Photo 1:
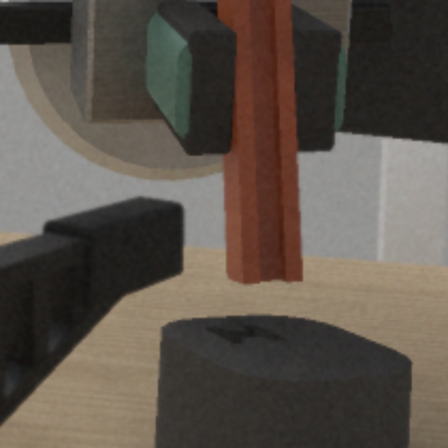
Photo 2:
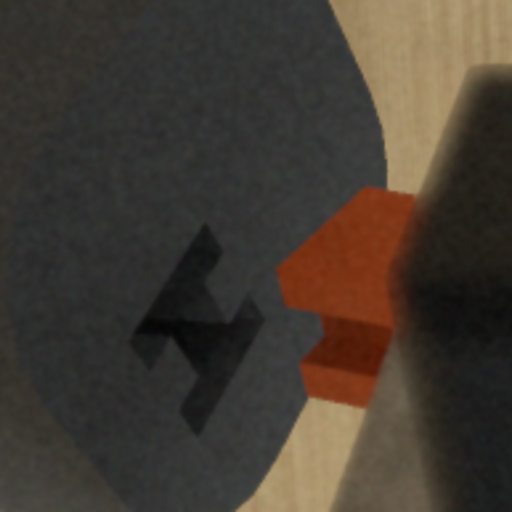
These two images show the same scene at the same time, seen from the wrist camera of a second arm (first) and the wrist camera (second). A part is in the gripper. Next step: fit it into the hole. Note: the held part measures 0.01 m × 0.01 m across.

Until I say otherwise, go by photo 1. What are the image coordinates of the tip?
(264, 279)
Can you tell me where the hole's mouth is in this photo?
(244, 333)
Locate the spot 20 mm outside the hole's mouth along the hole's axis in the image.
(250, 211)
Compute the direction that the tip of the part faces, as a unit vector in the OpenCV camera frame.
[0.03, 0.99, -0.15]
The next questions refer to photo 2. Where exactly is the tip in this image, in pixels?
(337, 289)
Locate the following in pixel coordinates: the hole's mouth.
(201, 329)
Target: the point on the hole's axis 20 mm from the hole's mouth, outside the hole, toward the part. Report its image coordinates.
(476, 349)
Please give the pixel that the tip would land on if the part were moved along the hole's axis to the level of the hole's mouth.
(213, 282)
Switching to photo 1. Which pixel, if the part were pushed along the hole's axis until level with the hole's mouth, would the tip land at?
(261, 337)
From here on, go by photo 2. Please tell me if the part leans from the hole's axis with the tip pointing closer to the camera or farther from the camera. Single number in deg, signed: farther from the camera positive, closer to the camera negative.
2
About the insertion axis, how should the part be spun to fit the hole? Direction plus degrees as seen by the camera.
CCW 15°
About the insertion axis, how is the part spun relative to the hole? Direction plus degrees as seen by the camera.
CW 15°
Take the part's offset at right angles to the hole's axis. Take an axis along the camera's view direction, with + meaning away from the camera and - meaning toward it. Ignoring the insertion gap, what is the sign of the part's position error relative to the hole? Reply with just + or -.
+
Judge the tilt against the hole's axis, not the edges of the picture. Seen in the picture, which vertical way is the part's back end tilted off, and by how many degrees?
Down, 6°
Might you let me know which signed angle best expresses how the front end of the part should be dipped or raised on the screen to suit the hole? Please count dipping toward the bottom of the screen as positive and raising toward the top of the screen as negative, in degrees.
+6°
